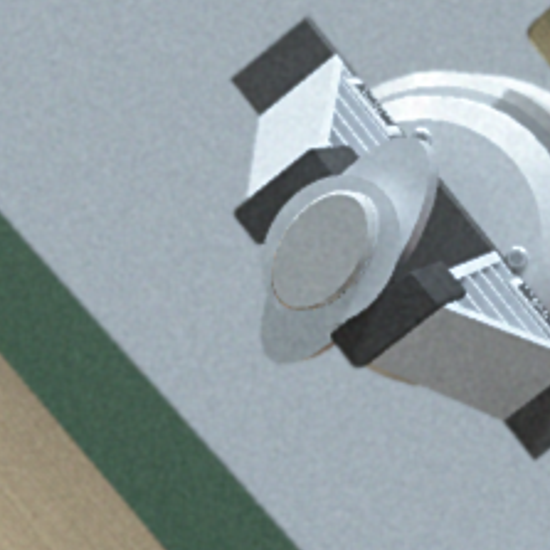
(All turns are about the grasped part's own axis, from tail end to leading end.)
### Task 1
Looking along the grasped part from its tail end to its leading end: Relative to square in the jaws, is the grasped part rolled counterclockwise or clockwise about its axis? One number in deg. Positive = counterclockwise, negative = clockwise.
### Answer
-18
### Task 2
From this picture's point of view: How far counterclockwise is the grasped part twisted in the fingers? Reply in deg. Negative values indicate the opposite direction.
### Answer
18
